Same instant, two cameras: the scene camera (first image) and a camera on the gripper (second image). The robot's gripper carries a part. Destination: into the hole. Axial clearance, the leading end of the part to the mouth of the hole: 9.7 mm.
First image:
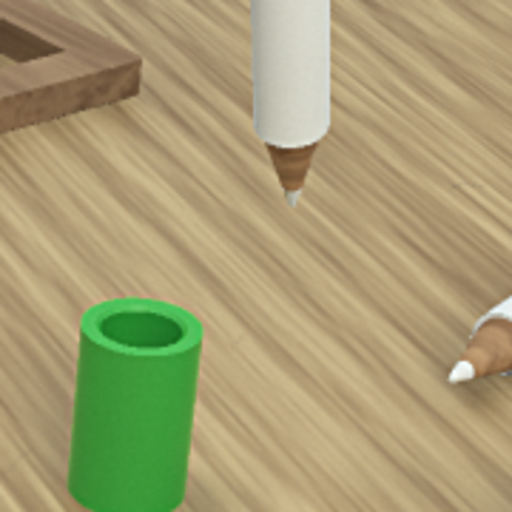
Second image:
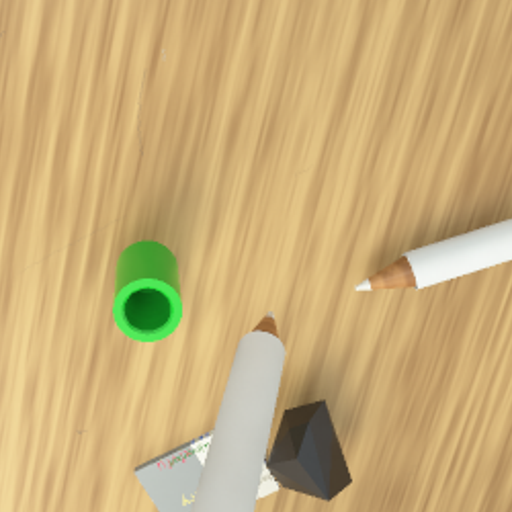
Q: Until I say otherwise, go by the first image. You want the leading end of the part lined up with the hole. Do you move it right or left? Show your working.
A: Leading end at (292, 204), hole at (141, 326)
Gap along the axis ≈ 9.7 mm
Pushed straight in, it lands at (284, 270)
Its miss has a component of 135.2 px right
Scale that way ≈ 7.89 px/mm
Offset = 135.2 / 7.89 = 17.1 mm
=> left
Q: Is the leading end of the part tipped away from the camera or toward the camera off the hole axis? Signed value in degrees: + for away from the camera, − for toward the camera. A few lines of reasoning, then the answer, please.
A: If it were straight, the part would be seen about 65° from end-on
It's seen about 48° from end-on
Its tail end leans 65 - 48 = 17° toward the camera, so its leading end points away from the camera
=> 17
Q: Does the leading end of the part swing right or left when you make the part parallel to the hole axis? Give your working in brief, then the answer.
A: Leading end at (292, 204)
20 mm back along its center line: (290, 85)
If it were straight, that would be at (310, 62)
The difference has a component of 17.4 px left
At about 8.14 px/mm, that's 17.4 / 8.14 = 2.1 mm
Its tail end leans asin(2.1 / 20) = 6° that way, so its leading end points right
=> left
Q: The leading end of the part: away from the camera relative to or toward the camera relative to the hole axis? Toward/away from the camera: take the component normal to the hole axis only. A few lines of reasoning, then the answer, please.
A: The first image: leading end at (292, 204), hole at (141, 326)
The second image: leading end at (270, 312), hole at (147, 310)
Let g be the gap along the axis, d the offset away from the first image's camera, and s the offset to the right in the first image
s ≈ 17.1 mm
In the first image it looks 17.6 mm out along the axis: 0.88 g + 0.47 d - 0.01 s = 17.6
In the second image it looks 1.0 mm out along the axis: 0.42 g - 0.68 d + 0.6 s = 1.0
Solving: g = 9.7 mm, d = 19.6 mm
=> away
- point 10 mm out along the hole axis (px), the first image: (148, 256)
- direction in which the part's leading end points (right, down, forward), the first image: [0.17, 0.71, 0.68]
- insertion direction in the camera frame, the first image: [0.00, 0.88, 0.48]
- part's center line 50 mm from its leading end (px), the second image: (228, 484)
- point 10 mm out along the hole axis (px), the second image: (148, 331)
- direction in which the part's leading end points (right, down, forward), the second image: [0.24, -0.43, 0.87]
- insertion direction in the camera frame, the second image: [-0.03, -0.31, 0.95]
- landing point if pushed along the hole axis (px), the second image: (264, 293)
